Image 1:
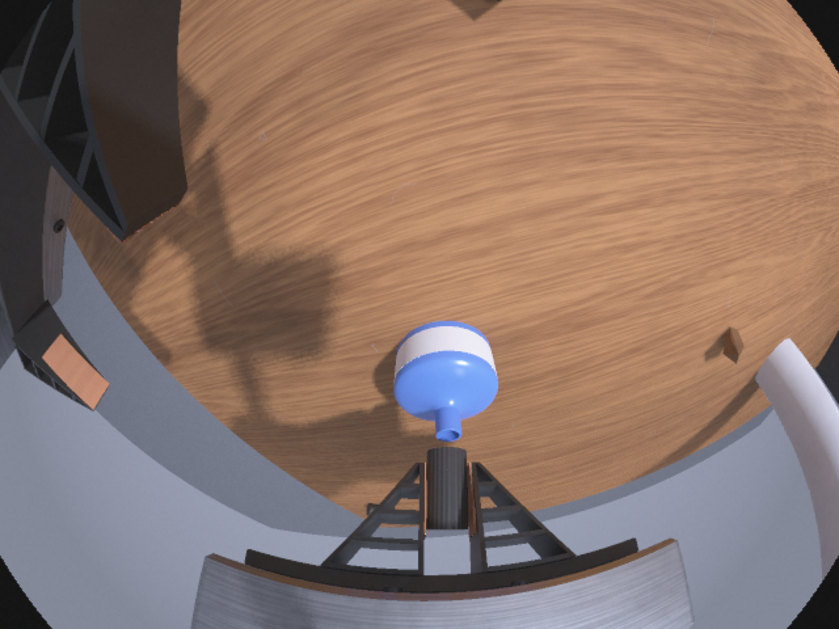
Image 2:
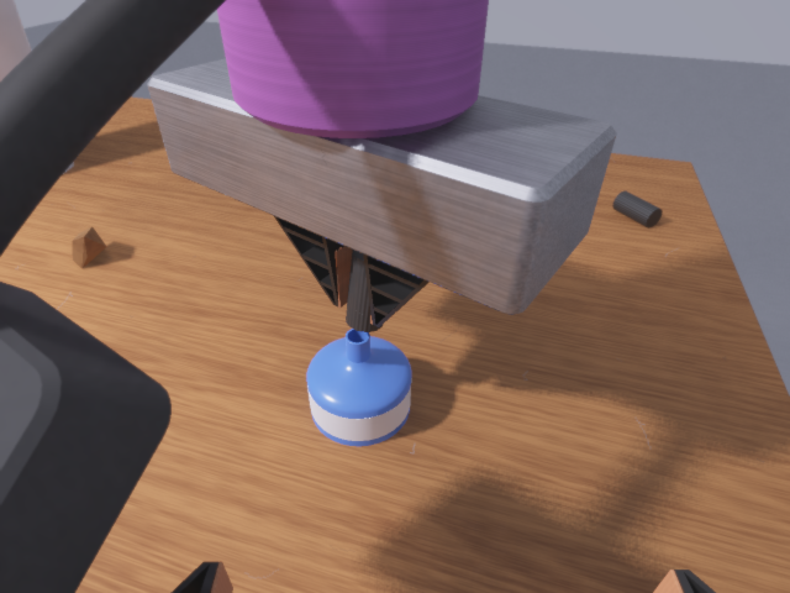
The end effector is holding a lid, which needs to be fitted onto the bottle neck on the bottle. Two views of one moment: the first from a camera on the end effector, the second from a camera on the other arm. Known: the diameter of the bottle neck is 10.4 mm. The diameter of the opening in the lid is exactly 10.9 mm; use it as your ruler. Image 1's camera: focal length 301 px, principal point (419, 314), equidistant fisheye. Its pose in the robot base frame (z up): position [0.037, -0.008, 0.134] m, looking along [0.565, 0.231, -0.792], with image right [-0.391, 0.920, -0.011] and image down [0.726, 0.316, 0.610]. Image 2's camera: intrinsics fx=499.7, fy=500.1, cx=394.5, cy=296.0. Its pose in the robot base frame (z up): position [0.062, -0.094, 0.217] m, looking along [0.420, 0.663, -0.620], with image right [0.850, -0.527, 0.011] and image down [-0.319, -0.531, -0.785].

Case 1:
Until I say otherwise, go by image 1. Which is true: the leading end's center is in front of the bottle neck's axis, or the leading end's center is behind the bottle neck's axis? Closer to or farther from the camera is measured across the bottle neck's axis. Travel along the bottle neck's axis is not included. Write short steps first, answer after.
Image 1: leading end at (446, 452), bottle neck at (448, 435)
Image 2: leading end at (364, 321), bottle neck at (357, 335)
Let g be the gap along the axis, d the offset away from image 1's camera, and s the offset to the right in image 1
s ≈ -1.2 mm
In image 1 it looks 6.7 mm out along the axis: 0.87 g + 0.49 d = 6.7
In image 2 it looks 3.2 mm across the axis (right is positive): 0.57 d - 0.82 s = 3.2
Solving: g = 5.5 mm, d = 3.9 mm
Answer: behind

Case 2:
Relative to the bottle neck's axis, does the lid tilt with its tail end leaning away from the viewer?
yes

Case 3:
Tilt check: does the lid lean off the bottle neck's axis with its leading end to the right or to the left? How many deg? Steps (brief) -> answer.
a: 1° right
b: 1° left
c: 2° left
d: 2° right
Leading end at (446, 452)
30 mm back along its center line: (446, 526)
If it were straight, that would be at (449, 524)
The difference has a component of 3.3 px to the left
At about 2.81 px/mm, that's 3.3 / 2.81 = 1.2 mm
Its tail end leans asin(1.2 / 30) = 2° that way, so its leading end points to the right
Answer: d

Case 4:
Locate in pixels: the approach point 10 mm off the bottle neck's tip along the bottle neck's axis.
(449, 458)

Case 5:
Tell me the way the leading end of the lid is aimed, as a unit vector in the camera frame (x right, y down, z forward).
[0.03, -0.74, 0.67]

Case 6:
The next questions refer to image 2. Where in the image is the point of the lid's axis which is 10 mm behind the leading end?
(367, 300)

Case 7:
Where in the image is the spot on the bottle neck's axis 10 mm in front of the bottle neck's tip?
(356, 317)

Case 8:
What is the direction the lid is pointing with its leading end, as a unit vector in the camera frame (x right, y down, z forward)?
[-0.13, 0.85, 0.50]

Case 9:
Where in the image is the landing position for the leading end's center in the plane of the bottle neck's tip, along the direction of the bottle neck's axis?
(364, 331)

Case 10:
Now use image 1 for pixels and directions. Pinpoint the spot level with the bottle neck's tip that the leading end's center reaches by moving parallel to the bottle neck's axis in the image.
(446, 440)
